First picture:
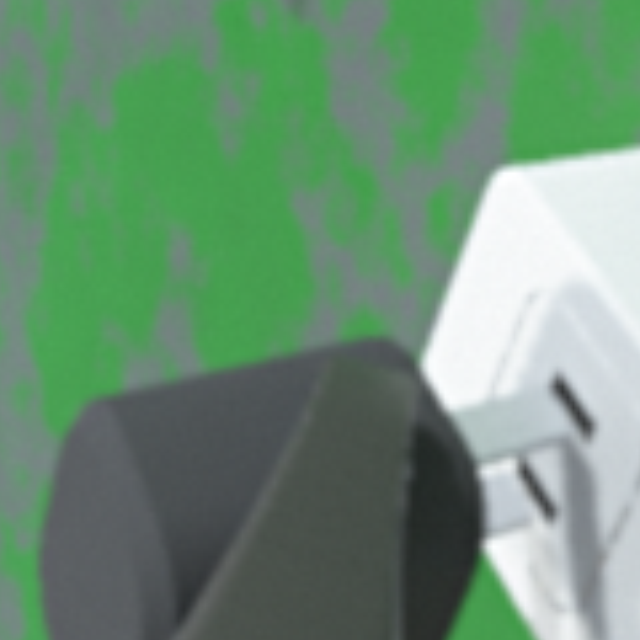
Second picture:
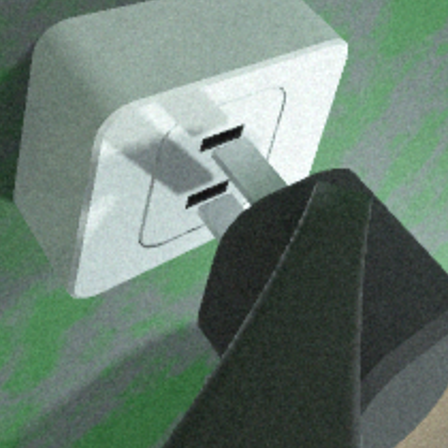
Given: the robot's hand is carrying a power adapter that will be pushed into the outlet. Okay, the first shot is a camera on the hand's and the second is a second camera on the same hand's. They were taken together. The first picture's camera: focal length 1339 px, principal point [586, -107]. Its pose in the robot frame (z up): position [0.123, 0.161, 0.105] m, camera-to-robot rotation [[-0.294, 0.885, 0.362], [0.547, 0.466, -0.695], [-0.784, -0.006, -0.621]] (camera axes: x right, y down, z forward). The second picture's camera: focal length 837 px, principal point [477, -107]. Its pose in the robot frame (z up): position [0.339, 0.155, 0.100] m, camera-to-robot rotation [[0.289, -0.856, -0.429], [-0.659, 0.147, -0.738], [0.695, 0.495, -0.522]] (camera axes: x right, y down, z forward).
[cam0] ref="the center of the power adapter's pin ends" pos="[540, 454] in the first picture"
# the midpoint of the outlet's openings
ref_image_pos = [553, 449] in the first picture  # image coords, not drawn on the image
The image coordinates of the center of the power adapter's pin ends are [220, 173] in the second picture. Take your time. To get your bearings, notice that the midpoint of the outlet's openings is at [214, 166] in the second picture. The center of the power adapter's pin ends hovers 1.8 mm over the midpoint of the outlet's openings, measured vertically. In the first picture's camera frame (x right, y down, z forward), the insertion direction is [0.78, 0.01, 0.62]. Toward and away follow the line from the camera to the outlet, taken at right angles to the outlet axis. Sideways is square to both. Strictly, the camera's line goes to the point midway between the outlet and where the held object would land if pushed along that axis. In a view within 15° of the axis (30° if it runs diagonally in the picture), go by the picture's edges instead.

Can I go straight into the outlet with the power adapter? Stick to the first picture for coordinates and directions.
Yes. It's lined up and straight, so push it straight in.
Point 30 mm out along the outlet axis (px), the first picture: [293, 531]
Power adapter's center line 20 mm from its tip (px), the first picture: [371, 507]
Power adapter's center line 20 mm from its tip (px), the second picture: [290, 261]
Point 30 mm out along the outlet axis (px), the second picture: [322, 301]
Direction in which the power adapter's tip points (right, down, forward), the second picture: [-0.70, -0.49, 0.52]
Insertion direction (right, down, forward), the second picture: [-0.69, -0.50, 0.52]
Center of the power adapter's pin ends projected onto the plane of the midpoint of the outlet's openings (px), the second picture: [214, 166]
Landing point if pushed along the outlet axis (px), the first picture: [553, 449]
